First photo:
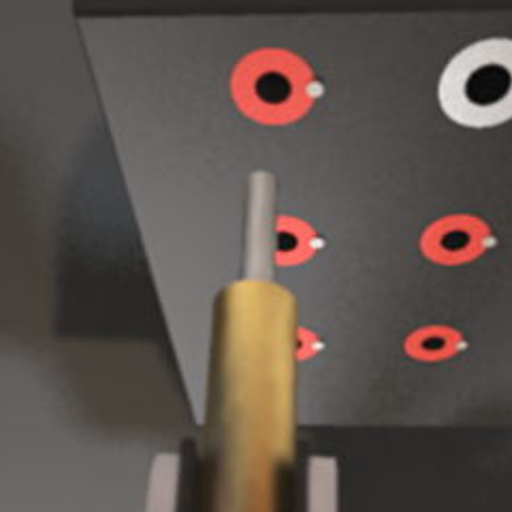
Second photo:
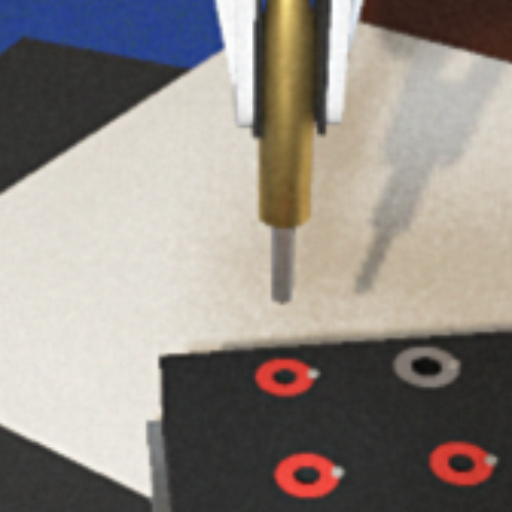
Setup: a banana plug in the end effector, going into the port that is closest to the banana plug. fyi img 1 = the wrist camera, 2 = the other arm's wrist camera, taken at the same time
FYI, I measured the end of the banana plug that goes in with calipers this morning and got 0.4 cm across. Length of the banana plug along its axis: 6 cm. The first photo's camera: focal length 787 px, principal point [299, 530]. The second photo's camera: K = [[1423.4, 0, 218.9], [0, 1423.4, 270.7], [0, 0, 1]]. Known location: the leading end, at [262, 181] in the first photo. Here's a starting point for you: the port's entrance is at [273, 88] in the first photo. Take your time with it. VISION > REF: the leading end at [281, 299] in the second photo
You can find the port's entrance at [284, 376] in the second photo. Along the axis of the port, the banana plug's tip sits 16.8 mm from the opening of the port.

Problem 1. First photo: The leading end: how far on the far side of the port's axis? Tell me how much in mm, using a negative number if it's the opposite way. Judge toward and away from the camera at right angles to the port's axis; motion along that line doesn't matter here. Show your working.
The first photo: leading end at [262, 181], port at [273, 88]
The second photo: leading end at [281, 299], port at [284, 376]
Let g be the gap along the axis, d the offset away from the first photo's camera, and s the offset to the right in the first photo
s ≈ -0.8 mm
In the first photo it looks 9.5 mm out along the axis: 0.62 g + 0.78 d = 9.5
In the second photo it looks 13.8 mm out along the axis: 0.78 g - 0.63 d + 0.03 s = 13.8
Solving: g = 16.8 mm, d = -1.2 mm
So: -1.2
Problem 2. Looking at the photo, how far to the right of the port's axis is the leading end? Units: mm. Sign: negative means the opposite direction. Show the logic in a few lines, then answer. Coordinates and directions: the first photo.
Leading end at [262, 181], port at [273, 88]
Gap along the axis ≈ 16.8 mm
Pushed straight in, it lands at [267, 79]
Its miss has a component of 6.5 px left
Scale that way ≈ 8.07 px/mm
Offset = 6.5 / 8.07 = 0.8 mm
So: -0.8
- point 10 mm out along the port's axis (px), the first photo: [270, 147]
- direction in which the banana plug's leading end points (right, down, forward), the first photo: [0.02, -0.92, 0.38]
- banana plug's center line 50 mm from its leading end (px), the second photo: [287, 43]
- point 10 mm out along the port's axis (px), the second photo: [285, 333]
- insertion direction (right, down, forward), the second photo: [0.01, 0.82, 0.57]
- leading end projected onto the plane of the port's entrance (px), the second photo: [280, 373]
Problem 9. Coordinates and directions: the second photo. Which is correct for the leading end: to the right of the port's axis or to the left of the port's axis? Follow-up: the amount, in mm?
left, 0.9 mm
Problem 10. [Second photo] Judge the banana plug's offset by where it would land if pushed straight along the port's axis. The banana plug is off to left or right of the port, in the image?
Left
